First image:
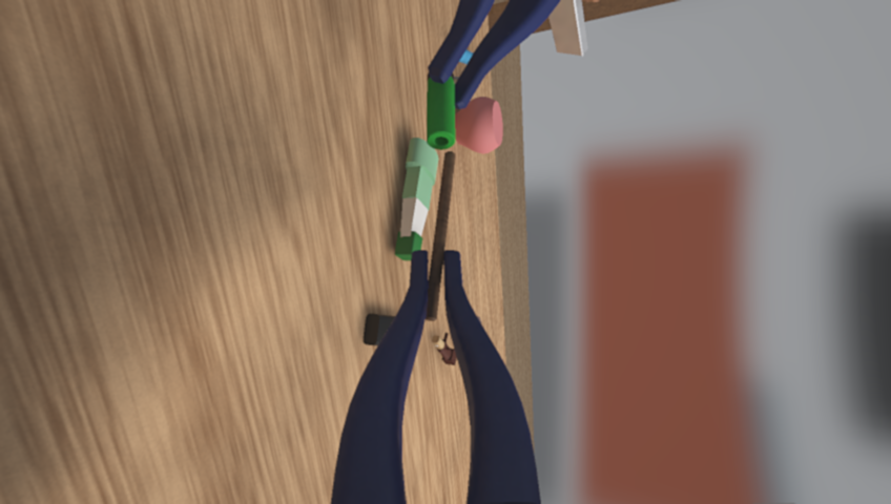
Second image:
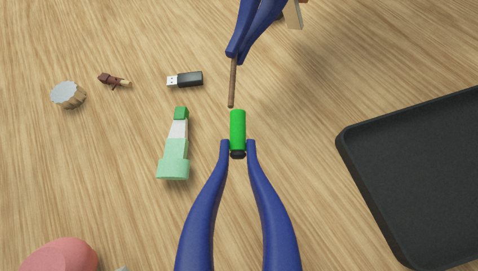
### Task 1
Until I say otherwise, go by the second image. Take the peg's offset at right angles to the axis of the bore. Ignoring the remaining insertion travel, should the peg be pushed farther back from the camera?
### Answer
Yes.

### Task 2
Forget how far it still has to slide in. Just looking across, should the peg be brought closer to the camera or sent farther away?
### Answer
farther away

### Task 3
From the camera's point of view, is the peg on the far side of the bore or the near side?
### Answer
The near side

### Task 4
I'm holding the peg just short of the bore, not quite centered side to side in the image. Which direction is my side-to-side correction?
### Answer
Rightward.

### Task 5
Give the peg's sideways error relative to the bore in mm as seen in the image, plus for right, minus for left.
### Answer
-5.2 mm

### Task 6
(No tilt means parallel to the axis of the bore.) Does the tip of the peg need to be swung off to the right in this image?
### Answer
Yes.

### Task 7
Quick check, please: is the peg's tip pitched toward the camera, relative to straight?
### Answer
Yes

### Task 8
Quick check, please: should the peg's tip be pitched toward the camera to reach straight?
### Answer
No
